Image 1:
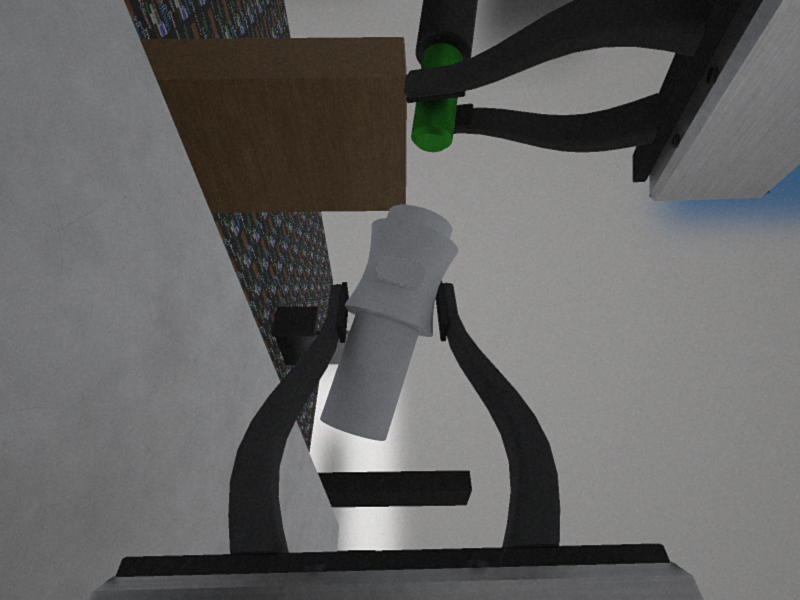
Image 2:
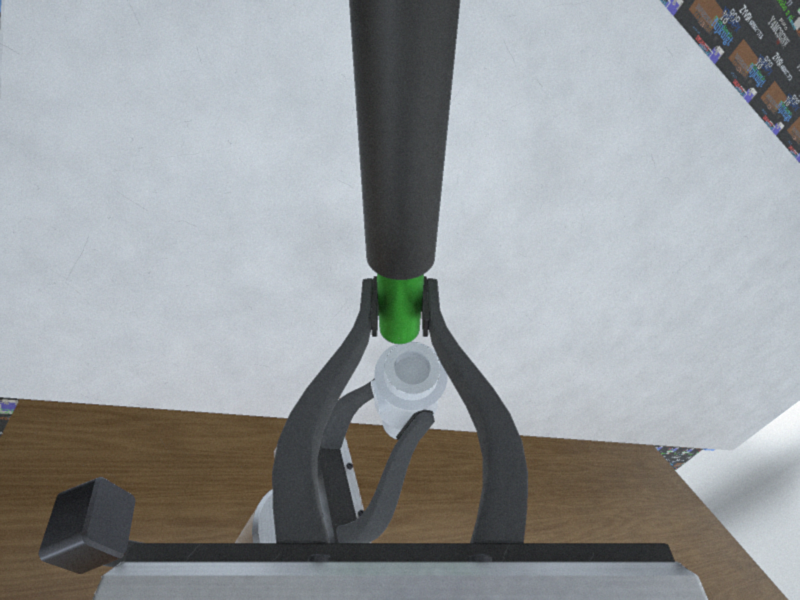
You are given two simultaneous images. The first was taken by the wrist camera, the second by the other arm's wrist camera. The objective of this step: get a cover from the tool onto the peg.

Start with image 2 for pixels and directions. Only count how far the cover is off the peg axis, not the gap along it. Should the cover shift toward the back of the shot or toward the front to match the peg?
Toward the front
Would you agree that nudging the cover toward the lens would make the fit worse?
No
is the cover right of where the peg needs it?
yes
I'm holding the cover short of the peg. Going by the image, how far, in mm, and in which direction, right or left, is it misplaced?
6 mm, right
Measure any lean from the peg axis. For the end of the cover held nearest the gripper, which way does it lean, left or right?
left
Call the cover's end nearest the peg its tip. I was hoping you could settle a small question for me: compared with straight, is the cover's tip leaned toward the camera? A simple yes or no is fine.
Yes
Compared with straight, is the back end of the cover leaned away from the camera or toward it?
Away from the camera
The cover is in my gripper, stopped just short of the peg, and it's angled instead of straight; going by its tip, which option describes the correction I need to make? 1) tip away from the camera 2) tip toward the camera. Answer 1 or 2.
1
